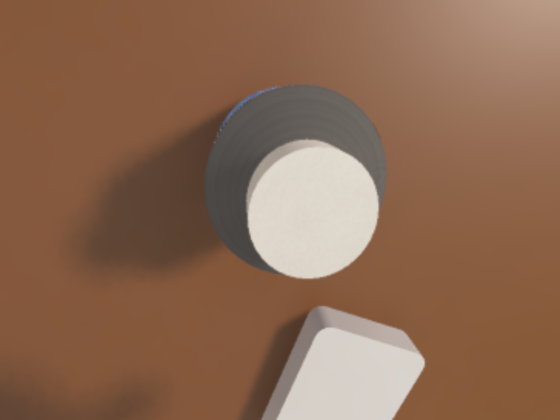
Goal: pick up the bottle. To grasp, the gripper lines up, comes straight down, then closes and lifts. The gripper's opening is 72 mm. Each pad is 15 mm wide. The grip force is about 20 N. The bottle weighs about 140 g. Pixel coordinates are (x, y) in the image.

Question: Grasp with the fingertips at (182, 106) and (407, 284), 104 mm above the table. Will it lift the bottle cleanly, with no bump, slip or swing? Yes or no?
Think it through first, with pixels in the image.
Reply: Way in: clear.
The fingers overlap it by 16 mm from their tips.
Width at the pads: 27 mm
Once gripped, the pads press on it head-on.
Weight: about 140 g
Center of mass: (284, 171), 1 mm horizontally from the middle of where it's gripped
The pads can hold that.
Answer: Yes
